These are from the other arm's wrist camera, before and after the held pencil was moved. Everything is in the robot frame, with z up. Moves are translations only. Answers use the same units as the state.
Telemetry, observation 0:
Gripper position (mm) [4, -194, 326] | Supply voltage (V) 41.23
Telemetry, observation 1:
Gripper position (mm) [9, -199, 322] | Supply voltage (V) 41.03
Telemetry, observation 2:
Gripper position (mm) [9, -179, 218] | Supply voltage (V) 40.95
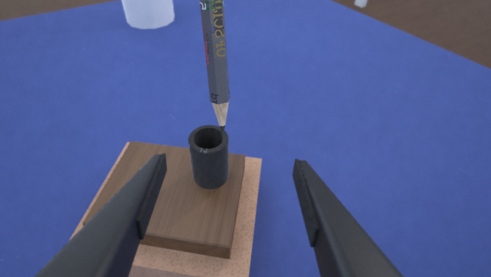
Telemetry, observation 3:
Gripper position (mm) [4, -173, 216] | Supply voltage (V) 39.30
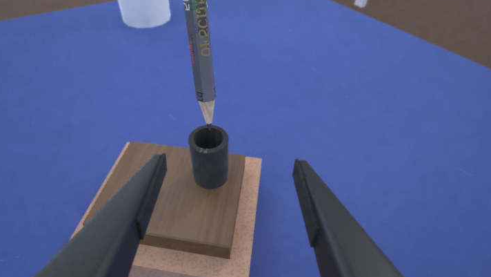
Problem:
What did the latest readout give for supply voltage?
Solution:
39.30 V

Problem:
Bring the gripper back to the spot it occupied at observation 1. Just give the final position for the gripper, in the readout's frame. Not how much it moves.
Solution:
[9, -199, 322]

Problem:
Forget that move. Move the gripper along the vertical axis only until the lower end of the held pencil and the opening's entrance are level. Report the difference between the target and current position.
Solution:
[0, 0, -10]

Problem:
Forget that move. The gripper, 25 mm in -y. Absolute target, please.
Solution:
[4, -198, 216]
